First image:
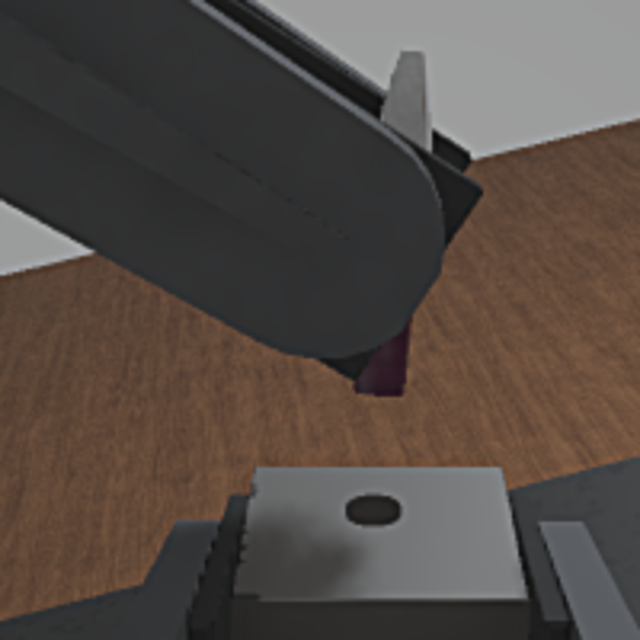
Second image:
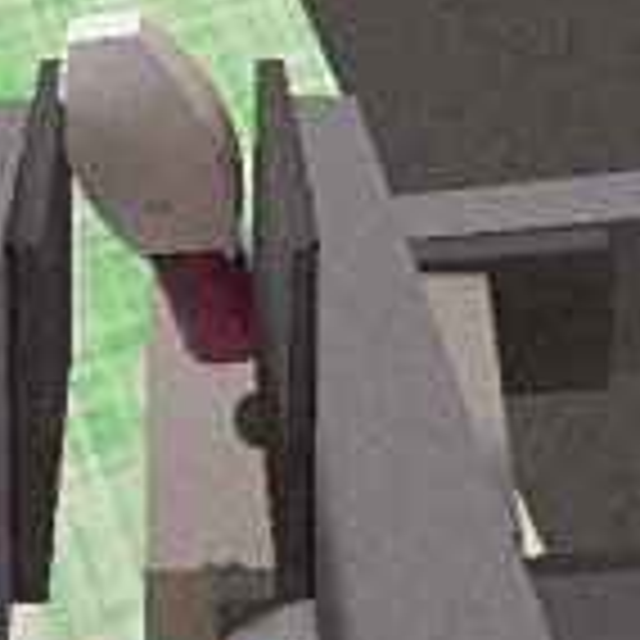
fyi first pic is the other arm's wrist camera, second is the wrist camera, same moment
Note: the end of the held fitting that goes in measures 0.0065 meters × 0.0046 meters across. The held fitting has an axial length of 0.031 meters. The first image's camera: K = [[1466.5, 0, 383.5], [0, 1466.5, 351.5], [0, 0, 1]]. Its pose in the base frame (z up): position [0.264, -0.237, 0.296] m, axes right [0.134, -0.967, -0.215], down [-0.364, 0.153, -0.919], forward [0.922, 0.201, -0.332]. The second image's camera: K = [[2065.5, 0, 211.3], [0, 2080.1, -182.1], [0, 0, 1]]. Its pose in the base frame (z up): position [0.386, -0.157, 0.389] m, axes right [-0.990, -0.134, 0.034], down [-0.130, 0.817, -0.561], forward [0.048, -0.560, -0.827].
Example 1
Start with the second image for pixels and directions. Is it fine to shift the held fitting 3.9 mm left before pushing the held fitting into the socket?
No. That move goes the wrong way. Swing the held fitting's back end 16° right and 5° towards the camera, pivoting on its tip. Twist it 8° counterclockwise, as seen from its back end. Shift the held fitting 3.9 mm right. Then slide it straight in.
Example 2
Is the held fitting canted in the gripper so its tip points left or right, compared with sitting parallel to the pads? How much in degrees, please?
16° right
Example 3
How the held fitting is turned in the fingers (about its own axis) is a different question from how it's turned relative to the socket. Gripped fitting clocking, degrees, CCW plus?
-9°
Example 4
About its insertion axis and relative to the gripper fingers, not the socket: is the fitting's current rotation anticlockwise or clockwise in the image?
clockwise
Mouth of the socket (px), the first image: (373, 510)
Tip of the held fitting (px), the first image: (378, 393)
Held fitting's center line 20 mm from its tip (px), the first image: (401, 175)
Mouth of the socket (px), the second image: (279, 418)
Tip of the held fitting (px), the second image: (230, 338)
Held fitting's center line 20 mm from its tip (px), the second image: (152, 145)
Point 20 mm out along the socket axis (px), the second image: (290, 259)
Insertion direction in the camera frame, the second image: [-0.02, 0.73, 0.68]
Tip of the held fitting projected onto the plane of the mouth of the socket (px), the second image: (227, 413)
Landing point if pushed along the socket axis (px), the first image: (377, 492)
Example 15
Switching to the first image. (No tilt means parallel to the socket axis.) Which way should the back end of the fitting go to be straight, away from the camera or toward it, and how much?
Toward the camera, 16 degrees.
